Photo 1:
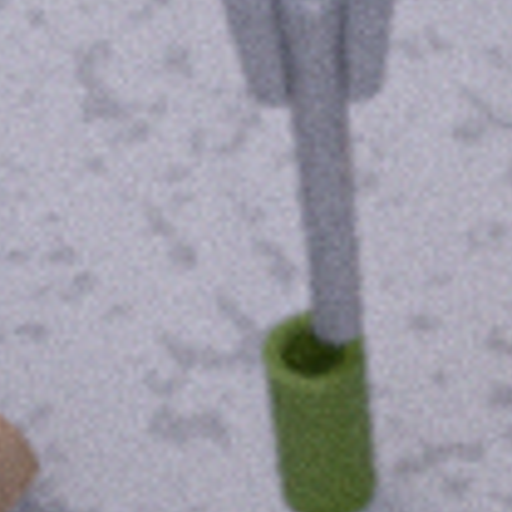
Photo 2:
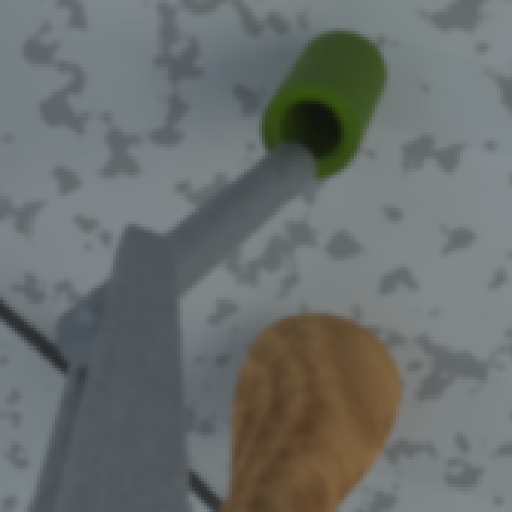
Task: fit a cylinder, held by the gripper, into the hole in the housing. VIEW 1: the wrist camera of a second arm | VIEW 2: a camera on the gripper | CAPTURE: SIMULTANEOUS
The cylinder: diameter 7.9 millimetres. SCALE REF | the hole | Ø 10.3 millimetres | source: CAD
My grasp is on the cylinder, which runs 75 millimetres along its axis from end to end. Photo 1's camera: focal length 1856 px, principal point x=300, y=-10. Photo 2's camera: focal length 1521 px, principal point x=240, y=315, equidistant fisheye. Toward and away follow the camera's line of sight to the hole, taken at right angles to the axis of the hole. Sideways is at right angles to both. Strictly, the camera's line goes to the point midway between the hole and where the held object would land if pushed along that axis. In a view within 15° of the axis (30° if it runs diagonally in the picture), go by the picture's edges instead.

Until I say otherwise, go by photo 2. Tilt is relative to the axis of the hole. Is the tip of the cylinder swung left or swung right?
It's swung right.
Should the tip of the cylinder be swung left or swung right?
It should be swung left.
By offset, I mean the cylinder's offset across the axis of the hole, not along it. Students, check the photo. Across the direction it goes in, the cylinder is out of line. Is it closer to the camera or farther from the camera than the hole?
Farther
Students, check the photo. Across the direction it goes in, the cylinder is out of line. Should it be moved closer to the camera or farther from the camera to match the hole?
Closer
